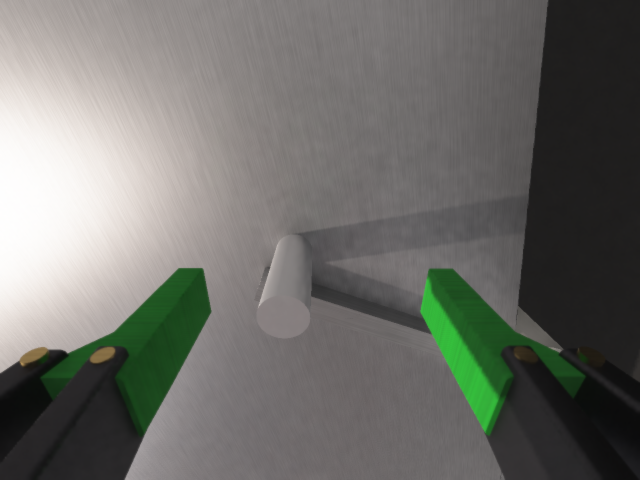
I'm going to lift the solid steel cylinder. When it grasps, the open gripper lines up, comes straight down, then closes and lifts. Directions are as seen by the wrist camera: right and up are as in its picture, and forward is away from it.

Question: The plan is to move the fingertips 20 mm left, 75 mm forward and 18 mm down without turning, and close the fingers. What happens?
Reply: It's held firmly, and lifts cleanly.

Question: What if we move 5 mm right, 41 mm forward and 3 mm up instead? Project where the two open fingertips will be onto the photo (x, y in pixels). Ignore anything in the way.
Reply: (248, 270) and (405, 271)

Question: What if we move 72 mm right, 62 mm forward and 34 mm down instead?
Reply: (367, 327) and (504, 327)

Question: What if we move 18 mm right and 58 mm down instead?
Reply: (255, 441) and (471, 440)

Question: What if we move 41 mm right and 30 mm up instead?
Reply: (312, 213) and (528, 214)

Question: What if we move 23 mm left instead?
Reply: (147, 291) and (364, 291)

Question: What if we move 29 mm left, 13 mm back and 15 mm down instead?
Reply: (106, 341) and (353, 341)

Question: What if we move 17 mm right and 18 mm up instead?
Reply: (251, 243) and (468, 244)

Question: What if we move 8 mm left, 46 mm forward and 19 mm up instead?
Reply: (226, 240) and (378, 241)
